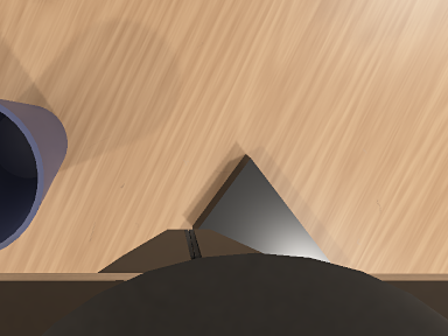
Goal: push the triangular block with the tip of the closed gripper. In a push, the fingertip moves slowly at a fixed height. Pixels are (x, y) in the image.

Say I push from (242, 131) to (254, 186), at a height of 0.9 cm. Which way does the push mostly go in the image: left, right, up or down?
down

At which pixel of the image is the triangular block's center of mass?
(262, 222)

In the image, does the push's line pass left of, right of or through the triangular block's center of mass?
Through it

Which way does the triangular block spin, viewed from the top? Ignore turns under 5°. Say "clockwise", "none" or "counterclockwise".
none
